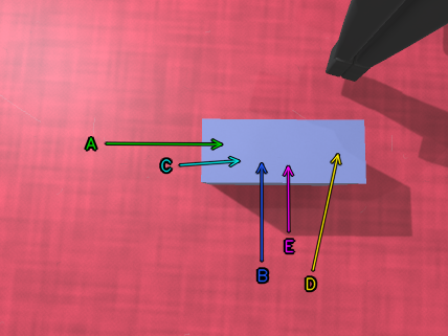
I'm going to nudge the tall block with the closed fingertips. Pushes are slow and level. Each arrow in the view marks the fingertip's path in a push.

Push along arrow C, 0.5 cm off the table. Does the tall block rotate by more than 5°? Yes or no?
No
